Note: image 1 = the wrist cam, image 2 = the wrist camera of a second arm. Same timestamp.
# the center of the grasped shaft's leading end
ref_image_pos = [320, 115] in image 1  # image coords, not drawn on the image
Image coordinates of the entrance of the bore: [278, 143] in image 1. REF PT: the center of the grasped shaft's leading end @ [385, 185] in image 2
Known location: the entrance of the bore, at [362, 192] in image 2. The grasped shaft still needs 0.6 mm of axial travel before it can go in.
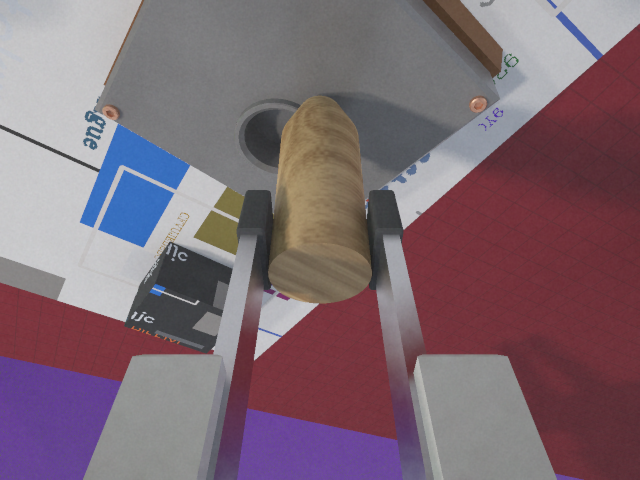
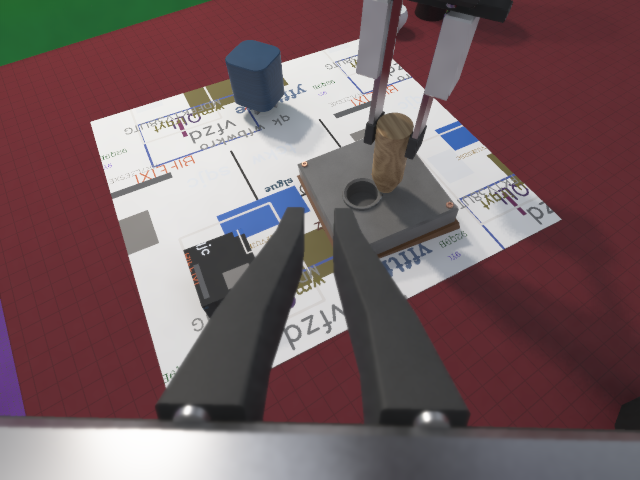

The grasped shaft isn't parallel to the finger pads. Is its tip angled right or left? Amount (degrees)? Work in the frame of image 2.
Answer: 0°
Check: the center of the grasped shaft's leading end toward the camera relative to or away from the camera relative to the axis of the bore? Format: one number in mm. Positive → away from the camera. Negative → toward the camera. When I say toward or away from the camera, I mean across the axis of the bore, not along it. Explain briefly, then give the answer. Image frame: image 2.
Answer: Image 2: tip at [385, 185], bore at [362, 192]
Image 1: tip at [320, 115], bore at [278, 143]
Let g be the gap along the axis, d the offset away from image 2's camera, and s the offset to the right in image 2
s ≈ 19.3 mm
In image 2 it looks 4.5 mm out along the axis: 0.6 g + 0.8 d - 0.04 s = 4.5
In image 1 it looks -12.6 mm out along the axis: 0.61 g - 0.63 d - 0.47 s = -12.6
Solving: g = 0.6 mm, d = 6.2 mm
=> +6.2
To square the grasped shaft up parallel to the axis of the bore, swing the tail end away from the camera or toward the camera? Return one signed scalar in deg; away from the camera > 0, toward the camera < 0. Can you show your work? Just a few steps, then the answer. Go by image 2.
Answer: If it were straight, the grasped shaft would be seen about 38° from end-on
It's seen about 37° from end-on
Its tail end leans 38 - 37 = 1° toward the camera, so its tip points away from the camera
=> +1
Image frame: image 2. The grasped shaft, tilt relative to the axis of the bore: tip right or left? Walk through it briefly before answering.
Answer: Tip at [385, 185]
50 mm back along its center line: [392, 144]
If it were straight, that would be at [388, 143]
The difference has a component of 4.0 px right
At about 1.41 px/mm, that's 4.0 / 1.41 = 2.8 mm
Its tail end leans asin(2.8 / 50) = 3° that way, so its tip points left
=> left
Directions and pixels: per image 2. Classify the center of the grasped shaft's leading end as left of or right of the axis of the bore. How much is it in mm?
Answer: right, 19.3 mm
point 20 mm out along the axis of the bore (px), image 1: [271, 179]
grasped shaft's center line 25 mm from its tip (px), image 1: [320, 161]
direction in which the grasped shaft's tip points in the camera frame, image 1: [0.00, -0.76, 0.65]
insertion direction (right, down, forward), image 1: [0.06, -0.76, 0.65]
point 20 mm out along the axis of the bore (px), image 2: [361, 176]
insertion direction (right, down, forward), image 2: [0.11, 0.50, 0.86]
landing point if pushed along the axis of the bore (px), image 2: [385, 186]
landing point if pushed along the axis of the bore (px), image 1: [320, 114]
